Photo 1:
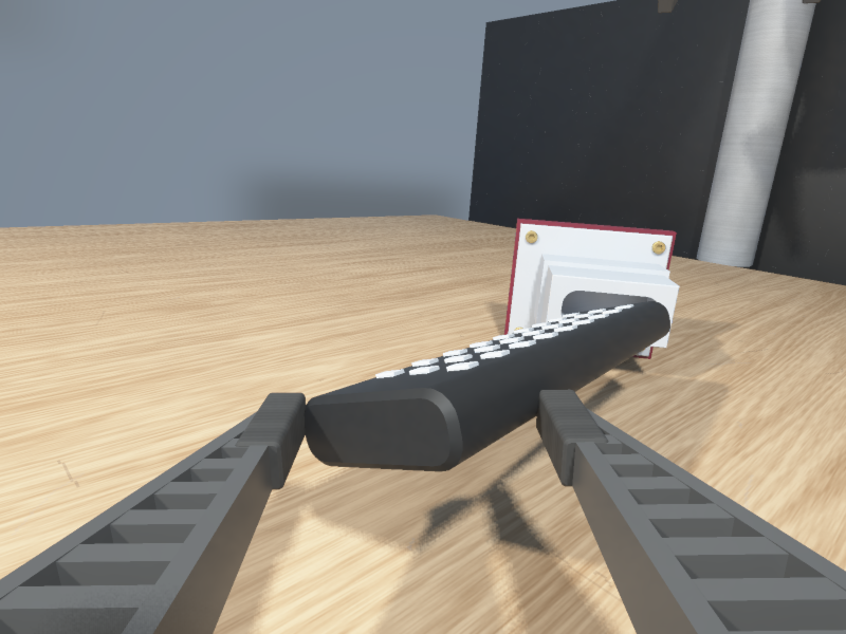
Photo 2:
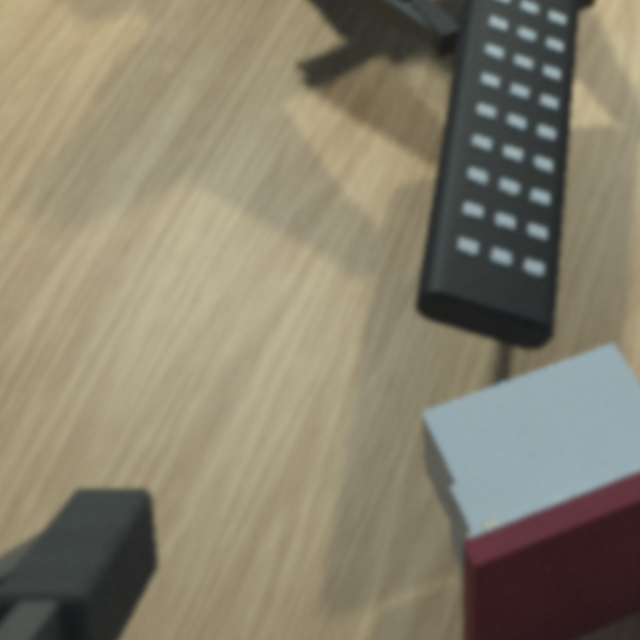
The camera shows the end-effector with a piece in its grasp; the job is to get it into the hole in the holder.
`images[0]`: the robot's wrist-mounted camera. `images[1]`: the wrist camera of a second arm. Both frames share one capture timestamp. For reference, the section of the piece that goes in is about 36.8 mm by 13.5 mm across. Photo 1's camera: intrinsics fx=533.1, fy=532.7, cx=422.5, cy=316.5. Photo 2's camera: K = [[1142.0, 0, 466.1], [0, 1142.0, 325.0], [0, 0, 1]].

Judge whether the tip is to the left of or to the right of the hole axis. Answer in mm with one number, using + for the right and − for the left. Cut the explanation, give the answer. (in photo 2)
3
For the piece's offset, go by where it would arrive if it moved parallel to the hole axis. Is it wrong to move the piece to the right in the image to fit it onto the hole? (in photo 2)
Yes
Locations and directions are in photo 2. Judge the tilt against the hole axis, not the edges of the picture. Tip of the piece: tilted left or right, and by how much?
Left by 29°
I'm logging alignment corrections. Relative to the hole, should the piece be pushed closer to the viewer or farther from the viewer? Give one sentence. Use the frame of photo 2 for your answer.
It should be pushed farther from the viewer.
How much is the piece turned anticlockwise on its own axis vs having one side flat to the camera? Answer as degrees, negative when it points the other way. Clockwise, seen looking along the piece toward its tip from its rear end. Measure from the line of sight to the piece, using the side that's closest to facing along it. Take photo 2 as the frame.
18
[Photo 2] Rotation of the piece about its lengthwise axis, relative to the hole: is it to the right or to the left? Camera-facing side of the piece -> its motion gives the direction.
right
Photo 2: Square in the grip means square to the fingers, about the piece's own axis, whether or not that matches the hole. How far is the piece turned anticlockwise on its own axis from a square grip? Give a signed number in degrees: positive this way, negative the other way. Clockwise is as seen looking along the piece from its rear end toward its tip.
13
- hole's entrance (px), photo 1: [609, 311]
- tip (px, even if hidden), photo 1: [617, 324]
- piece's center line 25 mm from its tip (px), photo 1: [592, 335]
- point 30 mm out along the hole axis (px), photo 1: [625, 334]
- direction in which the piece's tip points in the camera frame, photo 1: [0.61, -0.13, 0.78]
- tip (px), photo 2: [484, 325]
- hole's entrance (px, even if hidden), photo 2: [517, 407]
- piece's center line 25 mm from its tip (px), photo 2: [493, 247]
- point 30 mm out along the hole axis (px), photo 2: [467, 317]
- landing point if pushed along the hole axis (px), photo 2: [526, 399]
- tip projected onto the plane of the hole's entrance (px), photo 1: [604, 307]
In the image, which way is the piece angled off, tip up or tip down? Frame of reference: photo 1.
Tip down
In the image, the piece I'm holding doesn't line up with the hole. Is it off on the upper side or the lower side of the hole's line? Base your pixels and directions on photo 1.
upper
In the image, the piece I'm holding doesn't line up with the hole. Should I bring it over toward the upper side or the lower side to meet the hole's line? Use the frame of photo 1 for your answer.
lower
